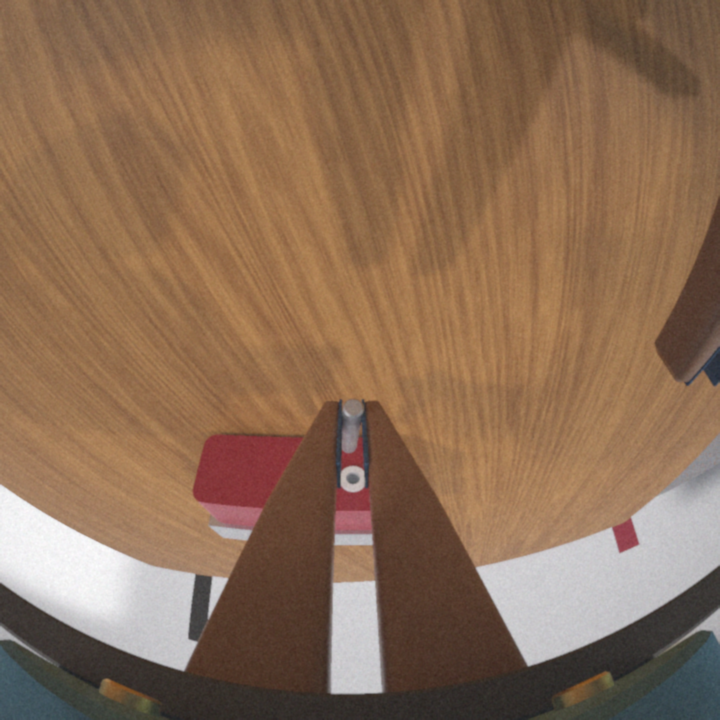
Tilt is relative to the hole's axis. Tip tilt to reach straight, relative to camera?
14.5° toward the camera.
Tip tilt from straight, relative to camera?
14.5° away from the camera.
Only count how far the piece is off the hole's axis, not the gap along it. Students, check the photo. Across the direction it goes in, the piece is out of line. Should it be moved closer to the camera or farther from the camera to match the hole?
Closer
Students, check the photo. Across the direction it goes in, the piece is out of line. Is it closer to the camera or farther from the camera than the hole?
Farther
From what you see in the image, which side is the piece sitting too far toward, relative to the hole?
The left
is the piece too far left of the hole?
yes
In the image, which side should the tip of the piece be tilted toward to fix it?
Right
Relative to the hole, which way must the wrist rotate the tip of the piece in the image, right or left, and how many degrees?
Right, 2.5 degrees
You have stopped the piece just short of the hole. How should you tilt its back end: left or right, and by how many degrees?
Left, 2.5°
